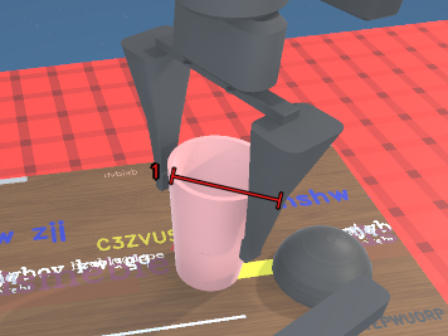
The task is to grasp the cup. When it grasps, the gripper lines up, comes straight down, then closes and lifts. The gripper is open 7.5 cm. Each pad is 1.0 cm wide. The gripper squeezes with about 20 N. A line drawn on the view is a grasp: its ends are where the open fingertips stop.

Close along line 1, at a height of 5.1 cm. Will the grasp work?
No
